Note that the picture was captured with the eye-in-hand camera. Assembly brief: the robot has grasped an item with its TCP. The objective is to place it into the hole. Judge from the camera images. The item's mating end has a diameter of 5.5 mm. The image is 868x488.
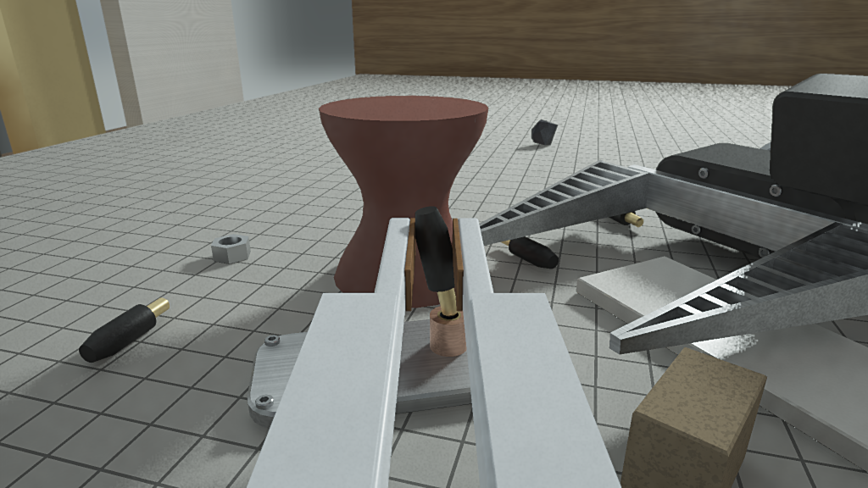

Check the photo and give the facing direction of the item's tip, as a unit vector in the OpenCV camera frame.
[0.22, 0.90, 0.37]
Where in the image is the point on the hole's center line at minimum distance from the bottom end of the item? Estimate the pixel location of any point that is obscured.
(449, 313)
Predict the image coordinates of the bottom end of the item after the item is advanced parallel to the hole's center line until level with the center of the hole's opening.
(450, 314)
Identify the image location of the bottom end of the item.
(450, 313)
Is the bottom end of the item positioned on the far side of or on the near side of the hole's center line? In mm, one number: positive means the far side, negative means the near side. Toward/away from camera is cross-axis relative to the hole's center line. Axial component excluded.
0.1
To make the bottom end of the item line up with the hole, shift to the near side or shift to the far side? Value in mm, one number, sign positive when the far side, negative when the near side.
-0.1
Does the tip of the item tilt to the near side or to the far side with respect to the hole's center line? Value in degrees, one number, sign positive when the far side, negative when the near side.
0
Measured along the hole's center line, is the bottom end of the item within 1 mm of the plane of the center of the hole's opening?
yes
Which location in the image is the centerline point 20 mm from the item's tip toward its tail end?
(437, 258)
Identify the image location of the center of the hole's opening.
(449, 314)
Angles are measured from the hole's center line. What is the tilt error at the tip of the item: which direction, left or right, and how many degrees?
Right, 13°
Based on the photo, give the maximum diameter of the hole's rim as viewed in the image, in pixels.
19 px
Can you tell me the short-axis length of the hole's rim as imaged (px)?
9 px
